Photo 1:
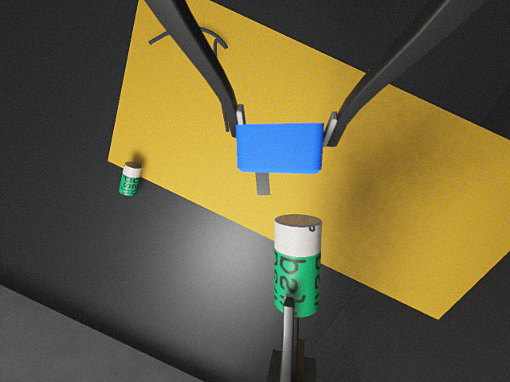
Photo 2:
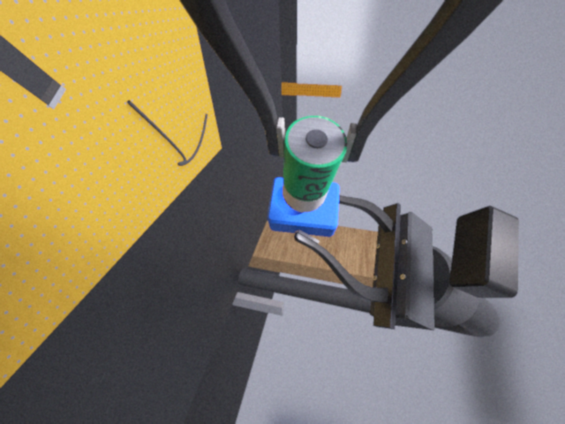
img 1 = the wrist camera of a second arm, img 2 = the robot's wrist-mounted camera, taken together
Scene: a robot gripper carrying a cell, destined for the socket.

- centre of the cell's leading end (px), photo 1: [297, 219]
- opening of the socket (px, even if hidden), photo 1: [283, 164]
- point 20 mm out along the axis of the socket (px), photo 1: [283, 198]
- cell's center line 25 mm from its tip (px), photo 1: [297, 261]
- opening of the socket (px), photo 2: [293, 198]
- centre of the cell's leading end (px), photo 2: [303, 192]
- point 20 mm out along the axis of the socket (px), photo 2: [292, 185]
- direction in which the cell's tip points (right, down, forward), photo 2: [-0.04, 0.36, 0.93]
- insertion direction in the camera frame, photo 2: [0.04, 0.39, 0.92]
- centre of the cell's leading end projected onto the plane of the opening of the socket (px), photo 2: [302, 211]
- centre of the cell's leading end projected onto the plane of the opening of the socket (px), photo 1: [299, 166]
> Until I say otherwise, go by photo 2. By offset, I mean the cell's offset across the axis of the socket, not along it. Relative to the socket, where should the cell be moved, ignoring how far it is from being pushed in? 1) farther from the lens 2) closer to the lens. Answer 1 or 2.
1
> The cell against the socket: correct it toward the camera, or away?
away
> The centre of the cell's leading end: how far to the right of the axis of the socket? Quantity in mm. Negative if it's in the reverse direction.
7
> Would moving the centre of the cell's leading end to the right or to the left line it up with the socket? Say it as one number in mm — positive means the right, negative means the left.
-7
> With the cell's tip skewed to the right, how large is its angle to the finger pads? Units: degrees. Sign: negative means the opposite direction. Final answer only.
-5
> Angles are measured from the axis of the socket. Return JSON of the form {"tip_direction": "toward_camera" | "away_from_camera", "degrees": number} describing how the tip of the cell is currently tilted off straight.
{"tip_direction": "away_from_camera", "degrees": 2}
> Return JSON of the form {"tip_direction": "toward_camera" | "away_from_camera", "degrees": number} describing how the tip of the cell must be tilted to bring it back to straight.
{"tip_direction": "toward_camera", "degrees": 2}
